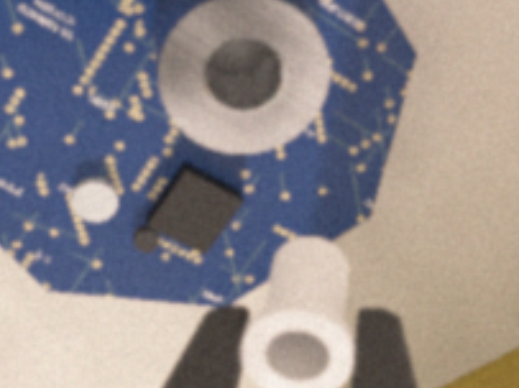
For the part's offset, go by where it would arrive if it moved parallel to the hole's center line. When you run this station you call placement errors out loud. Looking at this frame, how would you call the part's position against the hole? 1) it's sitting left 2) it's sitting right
2

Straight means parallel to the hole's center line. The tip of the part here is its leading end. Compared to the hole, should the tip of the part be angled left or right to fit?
Left.

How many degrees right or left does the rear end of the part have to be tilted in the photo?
14° right.

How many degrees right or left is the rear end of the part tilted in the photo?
14° left.

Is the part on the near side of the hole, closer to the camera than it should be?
No
